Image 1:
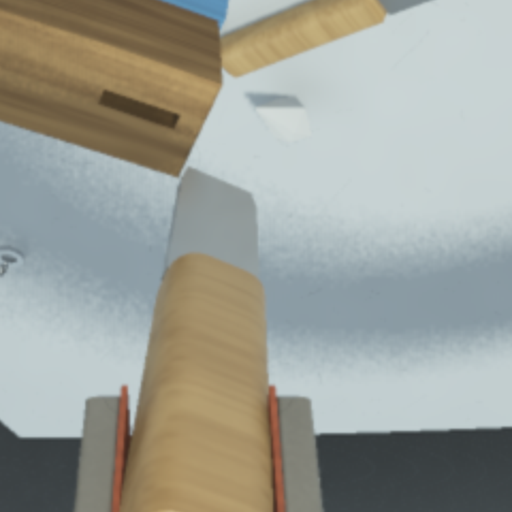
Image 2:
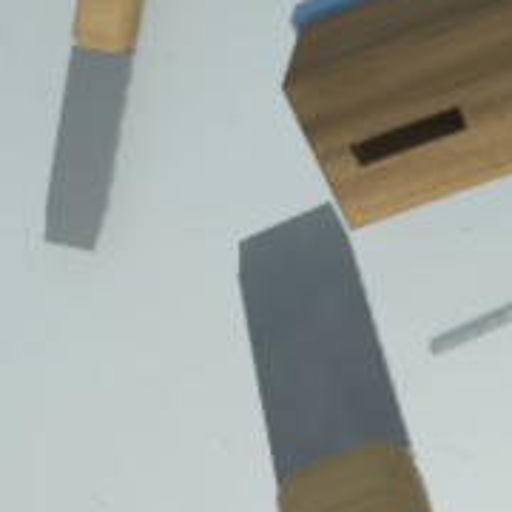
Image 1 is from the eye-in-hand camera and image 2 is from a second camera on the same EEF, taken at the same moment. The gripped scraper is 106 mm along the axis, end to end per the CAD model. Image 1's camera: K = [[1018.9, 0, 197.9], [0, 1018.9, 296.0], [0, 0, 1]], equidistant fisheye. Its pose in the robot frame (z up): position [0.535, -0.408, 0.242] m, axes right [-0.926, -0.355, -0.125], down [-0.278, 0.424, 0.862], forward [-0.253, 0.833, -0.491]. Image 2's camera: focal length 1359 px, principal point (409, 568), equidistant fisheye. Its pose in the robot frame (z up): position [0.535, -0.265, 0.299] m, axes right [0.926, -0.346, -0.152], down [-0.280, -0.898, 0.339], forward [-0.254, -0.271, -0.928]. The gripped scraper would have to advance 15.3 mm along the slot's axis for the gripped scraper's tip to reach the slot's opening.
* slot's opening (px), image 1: (139, 109)
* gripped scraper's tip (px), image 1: (218, 181)
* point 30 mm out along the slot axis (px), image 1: (132, 200)
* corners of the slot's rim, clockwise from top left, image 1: (104, 89), (180, 114), (174, 129), (98, 104)
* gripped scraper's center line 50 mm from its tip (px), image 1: (210, 304)
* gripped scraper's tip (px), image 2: (286, 224)
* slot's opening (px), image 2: (408, 137)
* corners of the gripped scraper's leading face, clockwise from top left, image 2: (239, 241), (330, 200), (333, 207), (242, 247)
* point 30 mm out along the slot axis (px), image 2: (403, 234)
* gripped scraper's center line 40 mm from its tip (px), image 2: (337, 437)
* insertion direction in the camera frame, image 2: [0.02, -0.64, 0.77]
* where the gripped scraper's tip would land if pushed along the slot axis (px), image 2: (297, 175)
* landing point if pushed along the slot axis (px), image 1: (216, 137)
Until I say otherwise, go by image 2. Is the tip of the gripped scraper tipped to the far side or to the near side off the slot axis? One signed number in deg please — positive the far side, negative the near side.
-7
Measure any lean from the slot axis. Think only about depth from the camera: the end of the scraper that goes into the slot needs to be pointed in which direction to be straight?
Away from the camera
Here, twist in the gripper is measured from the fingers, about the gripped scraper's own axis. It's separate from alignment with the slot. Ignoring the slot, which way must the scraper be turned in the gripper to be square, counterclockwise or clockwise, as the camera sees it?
It must be turned counterclockwise in the gripper.
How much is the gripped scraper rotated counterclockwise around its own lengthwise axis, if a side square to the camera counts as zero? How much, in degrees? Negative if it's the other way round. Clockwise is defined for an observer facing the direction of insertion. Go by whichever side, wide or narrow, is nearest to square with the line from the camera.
13
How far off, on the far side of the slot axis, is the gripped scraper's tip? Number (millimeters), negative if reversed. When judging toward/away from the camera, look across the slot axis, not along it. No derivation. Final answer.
7.8
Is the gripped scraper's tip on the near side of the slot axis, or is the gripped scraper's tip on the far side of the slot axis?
far side
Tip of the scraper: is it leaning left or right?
Left.
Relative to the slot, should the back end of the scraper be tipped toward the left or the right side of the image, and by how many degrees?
Toward the left side, 14 degrees
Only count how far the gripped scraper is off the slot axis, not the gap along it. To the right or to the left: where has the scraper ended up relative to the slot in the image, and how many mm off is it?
To the left, 13.9 mm
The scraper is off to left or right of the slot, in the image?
Left
